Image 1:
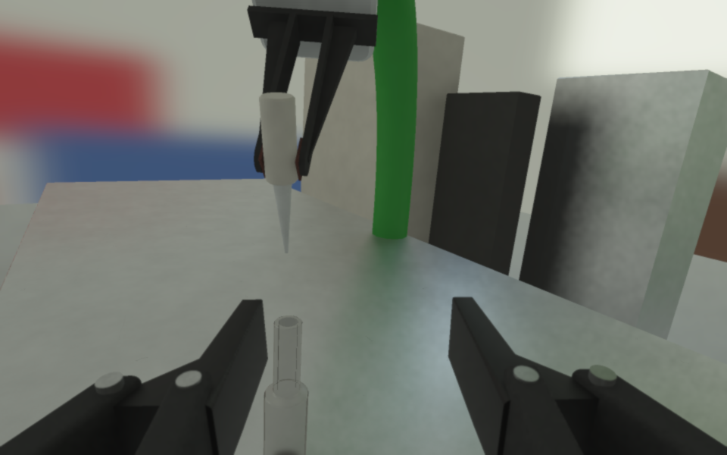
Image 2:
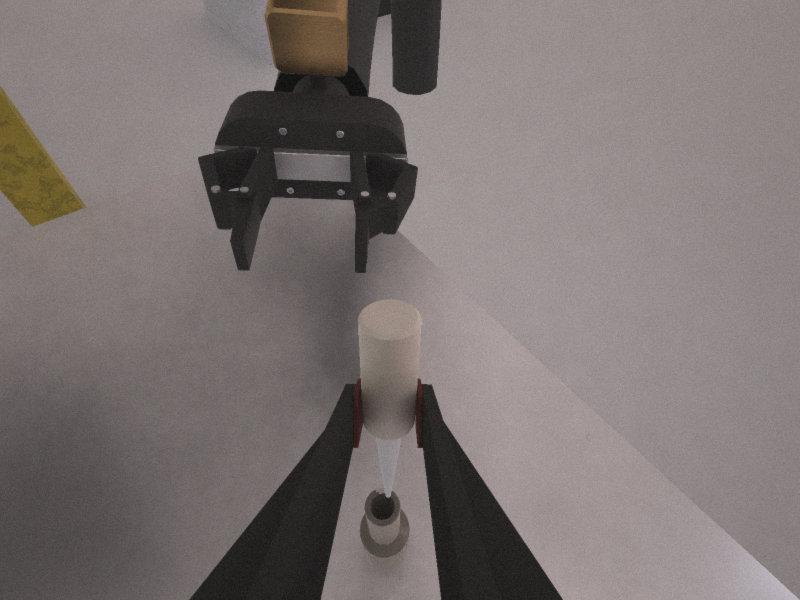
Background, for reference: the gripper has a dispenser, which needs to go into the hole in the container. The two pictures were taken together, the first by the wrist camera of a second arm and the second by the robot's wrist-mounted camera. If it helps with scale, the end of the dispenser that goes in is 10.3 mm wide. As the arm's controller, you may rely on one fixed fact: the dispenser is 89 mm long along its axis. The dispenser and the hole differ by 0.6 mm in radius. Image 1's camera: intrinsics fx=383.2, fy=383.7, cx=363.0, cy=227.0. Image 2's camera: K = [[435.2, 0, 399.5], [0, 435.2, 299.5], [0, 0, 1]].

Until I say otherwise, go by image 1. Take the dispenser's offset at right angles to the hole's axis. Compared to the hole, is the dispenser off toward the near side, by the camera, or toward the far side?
Toward the far side, 6 mm.
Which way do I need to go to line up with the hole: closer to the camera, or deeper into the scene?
Closer to the camera.
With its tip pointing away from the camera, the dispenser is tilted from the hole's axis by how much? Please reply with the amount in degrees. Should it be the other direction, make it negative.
+14
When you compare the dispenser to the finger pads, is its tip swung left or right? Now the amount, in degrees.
1° right
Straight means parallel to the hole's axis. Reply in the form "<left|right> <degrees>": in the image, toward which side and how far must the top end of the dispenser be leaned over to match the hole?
right 4
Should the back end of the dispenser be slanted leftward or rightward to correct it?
It should be slanted rightward.
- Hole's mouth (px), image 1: [288, 321]
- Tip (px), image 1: [286, 252]
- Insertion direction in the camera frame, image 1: [-0.07, 0.96, 0.26]
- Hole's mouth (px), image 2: [382, 506]
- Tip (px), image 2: [388, 495]
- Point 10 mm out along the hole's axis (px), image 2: [382, 500]
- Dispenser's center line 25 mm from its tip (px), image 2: [388, 457]
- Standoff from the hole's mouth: 42 mm
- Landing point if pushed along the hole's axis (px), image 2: [389, 519]
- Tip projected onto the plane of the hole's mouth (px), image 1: [285, 317]
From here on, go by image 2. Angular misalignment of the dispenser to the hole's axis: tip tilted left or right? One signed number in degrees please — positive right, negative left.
-1
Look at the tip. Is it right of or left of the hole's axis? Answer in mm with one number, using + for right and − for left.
+3
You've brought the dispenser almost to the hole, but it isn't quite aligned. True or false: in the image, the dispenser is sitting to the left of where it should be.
False
